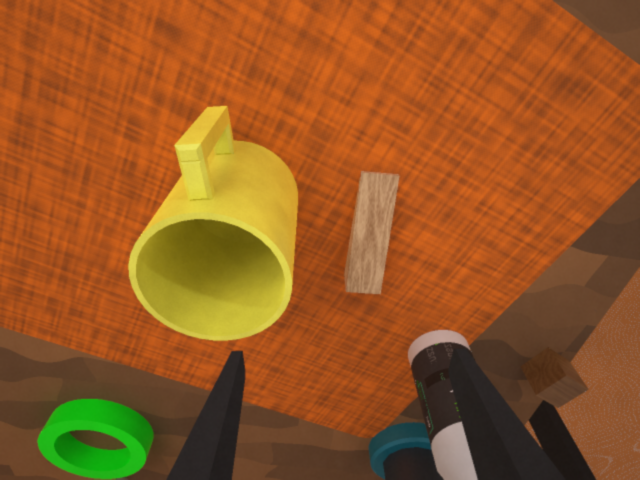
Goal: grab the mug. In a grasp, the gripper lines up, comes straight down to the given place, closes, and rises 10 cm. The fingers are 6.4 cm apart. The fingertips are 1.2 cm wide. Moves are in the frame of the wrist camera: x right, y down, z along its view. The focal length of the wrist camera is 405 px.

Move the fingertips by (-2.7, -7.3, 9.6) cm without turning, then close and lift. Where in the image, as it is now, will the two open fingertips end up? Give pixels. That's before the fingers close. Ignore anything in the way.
(227, 173) and (344, 173)

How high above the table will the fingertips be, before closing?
6.0 cm

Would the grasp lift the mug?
No
